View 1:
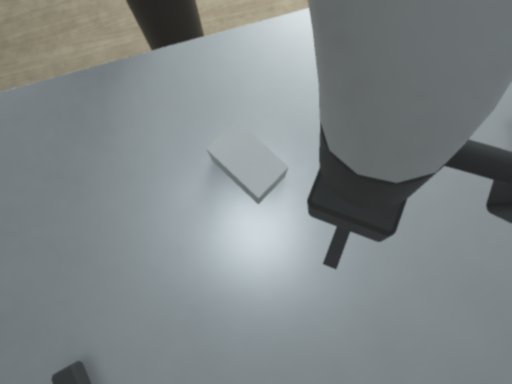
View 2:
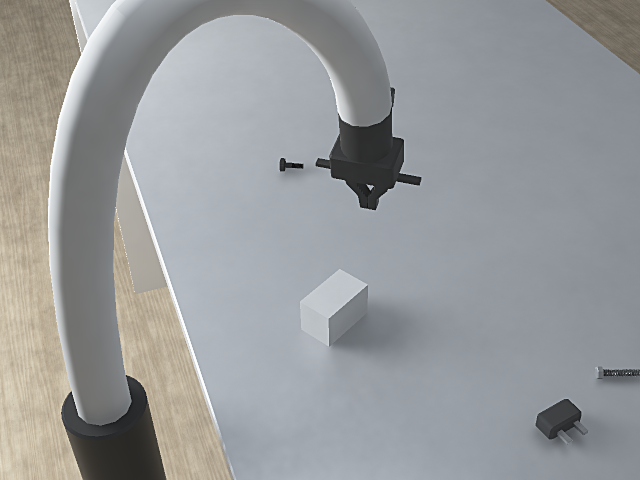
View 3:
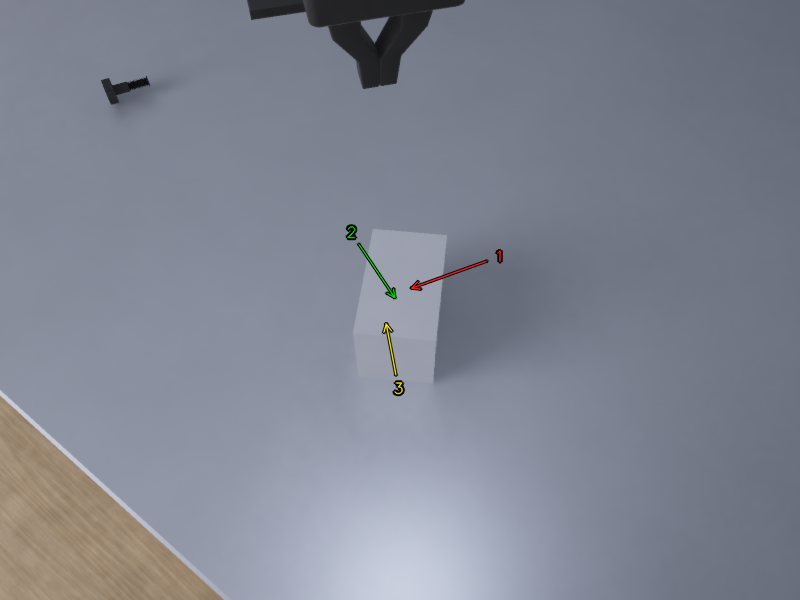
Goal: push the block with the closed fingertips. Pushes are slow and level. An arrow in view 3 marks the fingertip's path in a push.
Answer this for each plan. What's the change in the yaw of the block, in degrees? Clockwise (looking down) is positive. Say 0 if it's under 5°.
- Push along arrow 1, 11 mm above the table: -38
